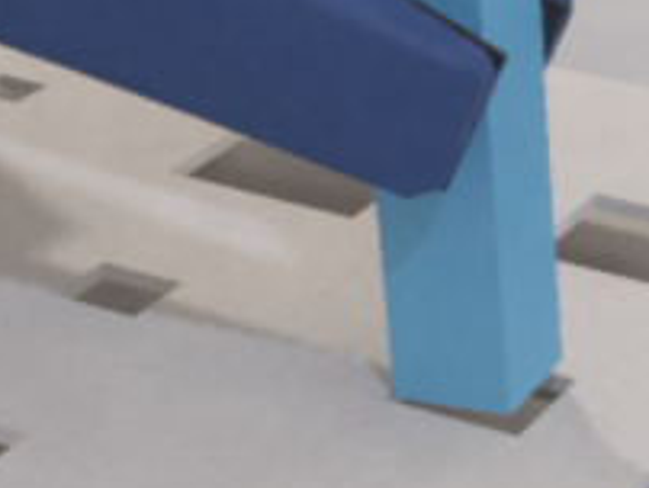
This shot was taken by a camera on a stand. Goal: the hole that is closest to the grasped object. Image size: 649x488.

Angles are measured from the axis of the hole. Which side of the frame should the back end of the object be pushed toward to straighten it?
Right
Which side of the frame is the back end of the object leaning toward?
Left
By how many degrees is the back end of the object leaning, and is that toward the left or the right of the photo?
8°, toward the left.
